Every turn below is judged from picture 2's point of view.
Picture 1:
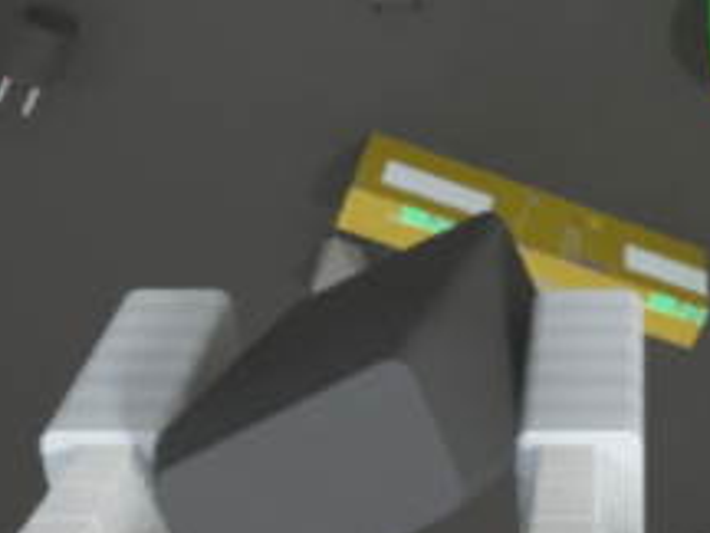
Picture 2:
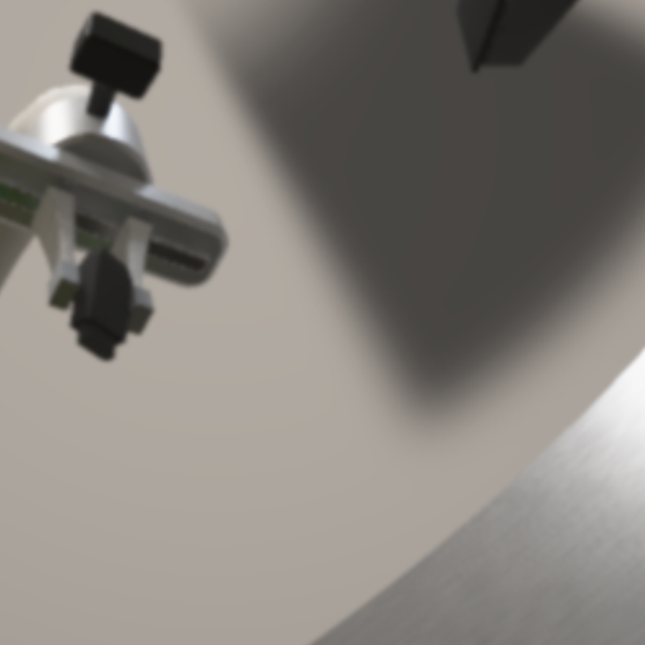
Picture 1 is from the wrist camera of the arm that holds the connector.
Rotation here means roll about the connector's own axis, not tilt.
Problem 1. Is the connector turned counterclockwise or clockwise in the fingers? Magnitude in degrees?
Clockwise, 26°
